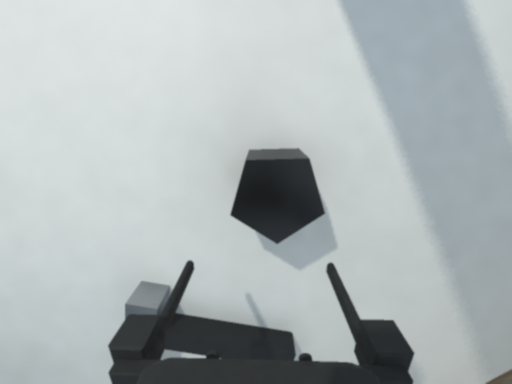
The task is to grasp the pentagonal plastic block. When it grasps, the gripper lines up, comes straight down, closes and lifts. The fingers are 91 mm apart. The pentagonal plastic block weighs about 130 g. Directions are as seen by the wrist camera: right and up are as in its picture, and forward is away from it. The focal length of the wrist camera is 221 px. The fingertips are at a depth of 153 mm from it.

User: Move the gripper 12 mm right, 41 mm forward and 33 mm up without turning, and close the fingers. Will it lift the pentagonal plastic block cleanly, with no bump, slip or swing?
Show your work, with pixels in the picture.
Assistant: Open fingertips: (220, 211) and (324, 212)
Their height above the table: 14 mm
Way in: clear.
The fingers overlap it by 31 mm from their tips.
They meet a corner or a slope.
That's too steep for friction to hold.
Answer: No.

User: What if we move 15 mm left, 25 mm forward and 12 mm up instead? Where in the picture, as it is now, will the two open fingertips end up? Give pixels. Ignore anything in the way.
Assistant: (183, 239) and (296, 241)

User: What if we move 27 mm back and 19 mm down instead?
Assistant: (181, 313) and (341, 317)
